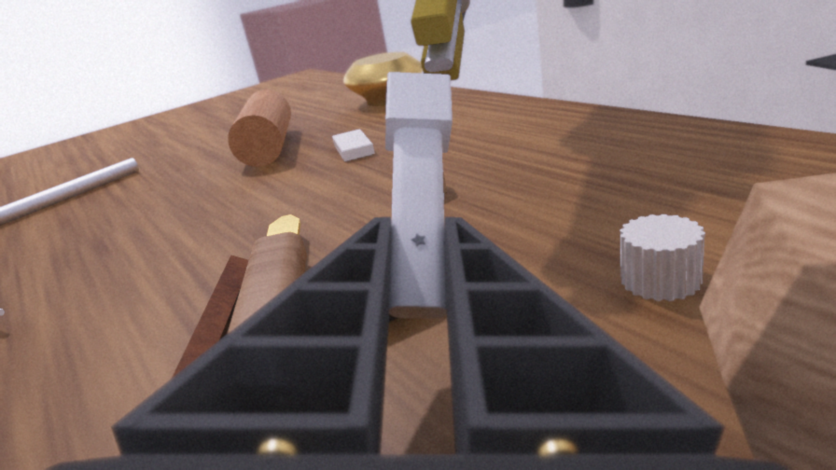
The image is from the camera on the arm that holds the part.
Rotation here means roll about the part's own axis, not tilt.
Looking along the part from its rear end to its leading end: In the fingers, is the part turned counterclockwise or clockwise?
clockwise
